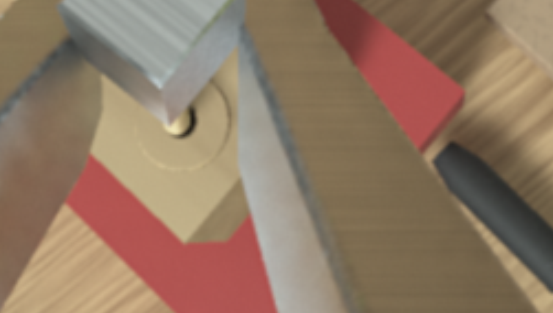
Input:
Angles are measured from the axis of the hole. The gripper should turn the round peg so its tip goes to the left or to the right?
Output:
So the tip goes to the right.
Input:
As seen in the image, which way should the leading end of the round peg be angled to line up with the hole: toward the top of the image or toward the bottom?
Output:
top
